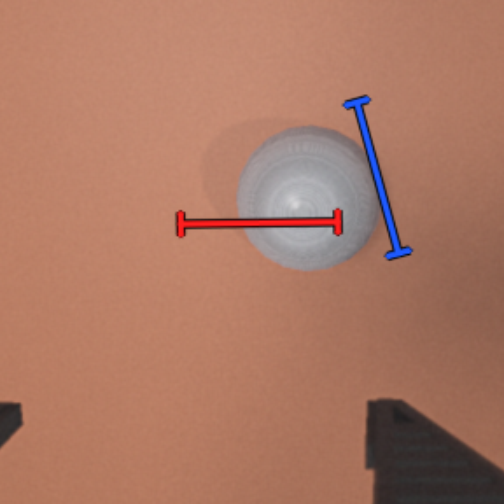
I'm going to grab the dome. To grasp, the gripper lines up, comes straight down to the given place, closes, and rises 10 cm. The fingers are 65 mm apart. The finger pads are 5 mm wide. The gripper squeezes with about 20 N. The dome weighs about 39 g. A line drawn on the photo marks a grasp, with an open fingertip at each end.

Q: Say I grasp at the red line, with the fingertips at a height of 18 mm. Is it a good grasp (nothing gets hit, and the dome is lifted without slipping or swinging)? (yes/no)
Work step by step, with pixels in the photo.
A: Open fingertips: (180, 224) and (337, 221)
Way in: a finger hits the dome at (336, 223).
Answer: no
